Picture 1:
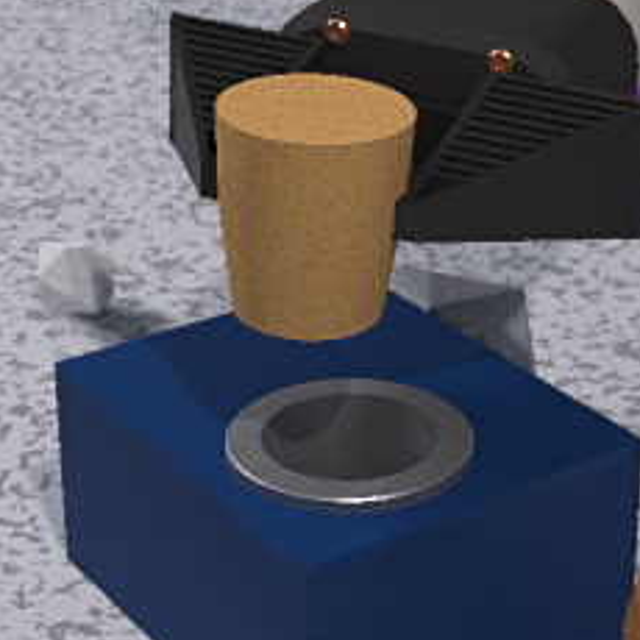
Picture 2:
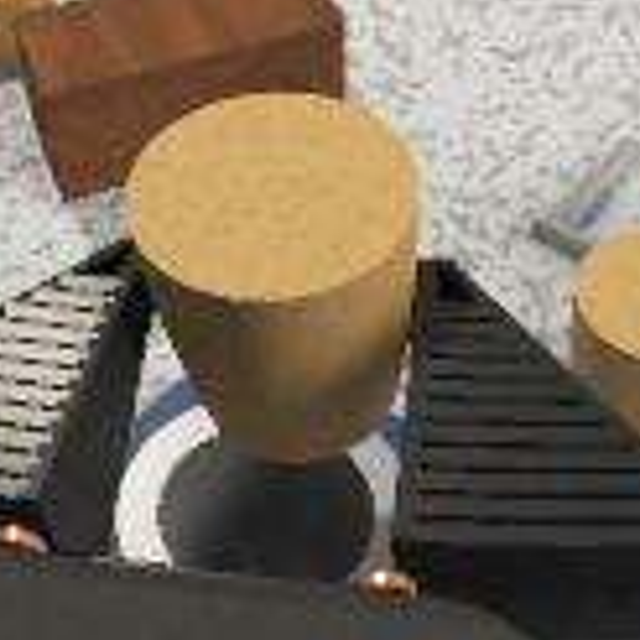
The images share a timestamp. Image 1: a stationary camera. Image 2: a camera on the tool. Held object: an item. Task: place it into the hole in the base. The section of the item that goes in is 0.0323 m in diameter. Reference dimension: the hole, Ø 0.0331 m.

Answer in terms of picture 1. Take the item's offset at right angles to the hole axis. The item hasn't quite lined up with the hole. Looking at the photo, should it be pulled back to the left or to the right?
It should be pulled back to the right.
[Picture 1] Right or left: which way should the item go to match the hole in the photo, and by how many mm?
Right, 7.5 mm
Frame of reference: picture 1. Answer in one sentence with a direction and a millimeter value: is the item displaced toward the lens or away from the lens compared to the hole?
It is displaced 3.0 mm toward the lens.
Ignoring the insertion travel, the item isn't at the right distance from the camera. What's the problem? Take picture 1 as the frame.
It's too close to the camera.
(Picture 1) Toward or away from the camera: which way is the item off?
Toward the camera
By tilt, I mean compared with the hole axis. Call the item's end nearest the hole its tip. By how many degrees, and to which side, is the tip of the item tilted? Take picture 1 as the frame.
3° to the left
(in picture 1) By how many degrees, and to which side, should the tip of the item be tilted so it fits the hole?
3° to the right
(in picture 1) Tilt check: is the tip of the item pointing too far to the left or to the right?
left
